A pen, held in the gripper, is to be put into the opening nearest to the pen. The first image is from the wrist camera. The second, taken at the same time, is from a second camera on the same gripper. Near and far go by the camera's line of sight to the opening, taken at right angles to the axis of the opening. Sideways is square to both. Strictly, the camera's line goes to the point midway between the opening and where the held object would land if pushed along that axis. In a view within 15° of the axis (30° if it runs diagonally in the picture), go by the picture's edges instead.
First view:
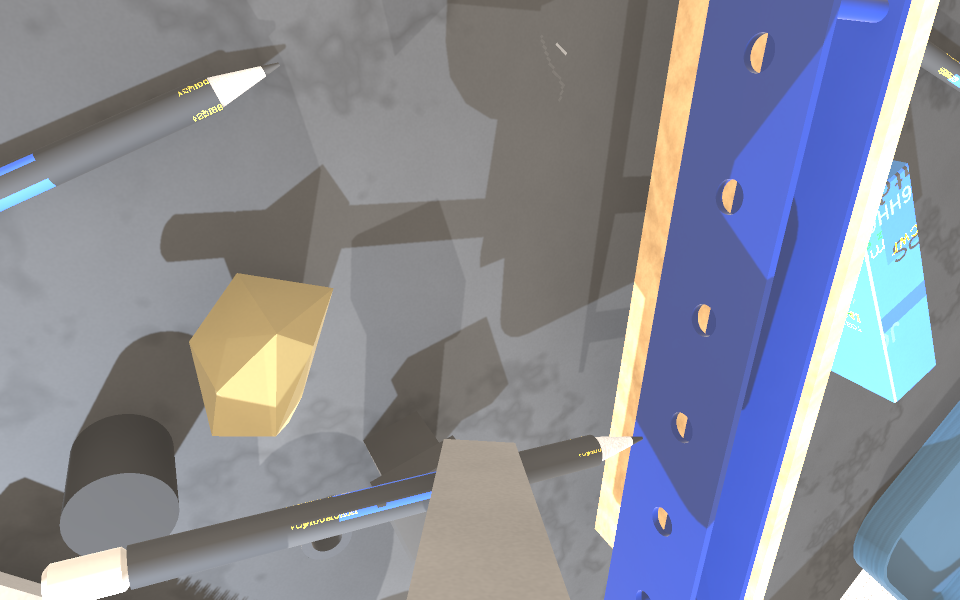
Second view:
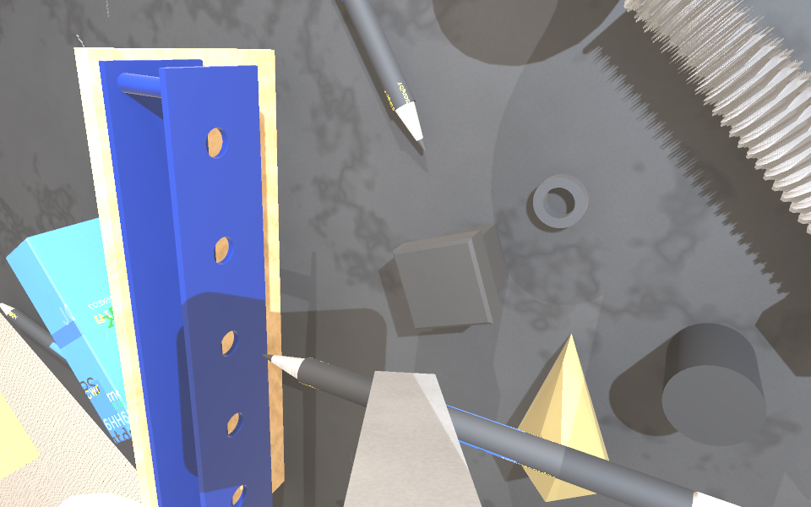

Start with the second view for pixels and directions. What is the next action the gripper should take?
It's lined up and straight, so slide it straight in.
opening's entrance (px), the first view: [681, 427]
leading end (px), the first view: [642, 438]
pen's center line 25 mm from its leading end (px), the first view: [560, 458]
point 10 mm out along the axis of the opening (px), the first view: [652, 435]
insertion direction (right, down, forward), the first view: [0.90, -0.11, 0.43]
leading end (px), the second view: [263, 355]
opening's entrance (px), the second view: [229, 343]
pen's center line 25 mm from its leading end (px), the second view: [332, 380]
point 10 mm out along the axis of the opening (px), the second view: [254, 352]
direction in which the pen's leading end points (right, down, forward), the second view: [-0.90, -0.21, 0.39]
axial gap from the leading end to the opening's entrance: 13.3 mm
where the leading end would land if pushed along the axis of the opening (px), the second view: [229, 343]
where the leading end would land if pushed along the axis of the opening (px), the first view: [681, 428]
